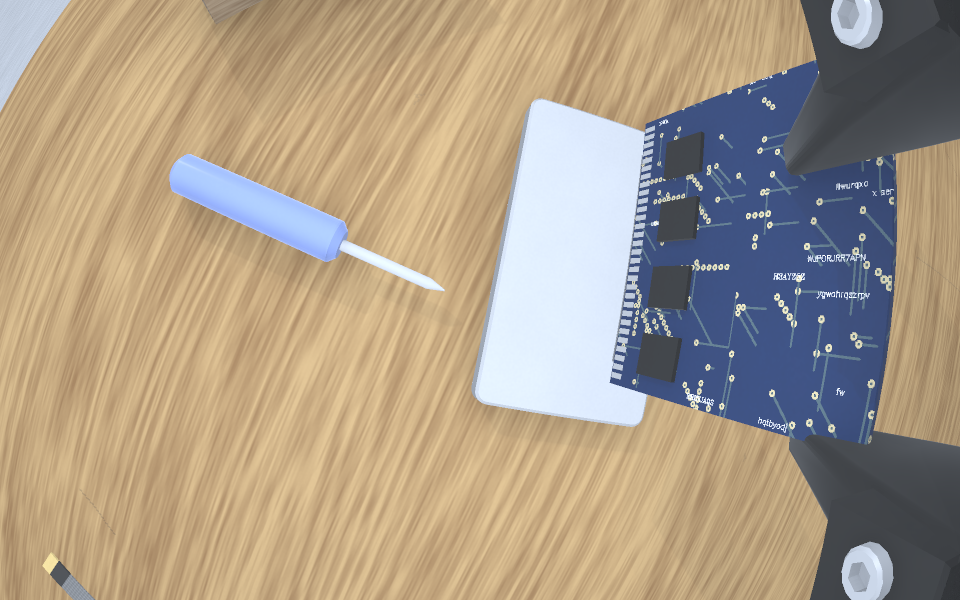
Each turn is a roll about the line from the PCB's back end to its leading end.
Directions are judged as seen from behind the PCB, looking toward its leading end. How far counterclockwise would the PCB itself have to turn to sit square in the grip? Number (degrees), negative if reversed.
11
